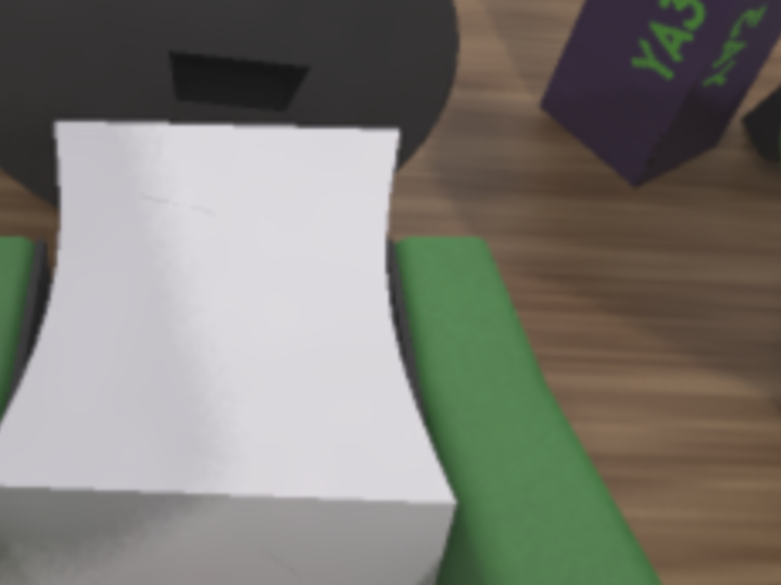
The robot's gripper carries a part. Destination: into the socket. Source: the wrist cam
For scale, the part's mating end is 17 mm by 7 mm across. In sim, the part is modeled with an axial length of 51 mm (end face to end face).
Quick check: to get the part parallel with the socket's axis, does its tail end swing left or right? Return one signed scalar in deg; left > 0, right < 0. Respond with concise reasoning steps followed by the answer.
Tip at (228, 135)
50 mm back along its center line: (211, 551)
If it were straight, that would be at (234, 549)
The difference has a component of 22.6 px left
At about 11.75 px/mm, that's 22.6 / 11.75 = 1.9 mm
Its tail end leans asin(1.9 / 50) = 2° that way, so its tip points right
So: -2
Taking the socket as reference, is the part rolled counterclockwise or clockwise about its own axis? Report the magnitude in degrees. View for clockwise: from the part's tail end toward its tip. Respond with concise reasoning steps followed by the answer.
Across its tip, its midline runs from (181, 134) to (275, 137)
Matched to the socket, that would run from (182, 129) to (274, 142)
So it's rolled about 8° counterclockwise
So: Counterclockwise, 8°
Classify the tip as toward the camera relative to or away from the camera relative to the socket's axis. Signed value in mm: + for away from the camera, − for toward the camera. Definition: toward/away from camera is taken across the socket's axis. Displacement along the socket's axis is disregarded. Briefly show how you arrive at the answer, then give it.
Tip at (228, 135), socket at (235, 83)
Gap along the axis ≈ 8.1 mm
Pushed straight in, it lands at (227, 92)
Its miss has a component of 9.2 px away from the camera
Scale that way ≈ 5.79 px/mm
Offset = 9.2 / 5.79 = 1.6 mm
So: 1.6
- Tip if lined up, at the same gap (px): (236, 126)
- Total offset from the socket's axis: 1.9 mm
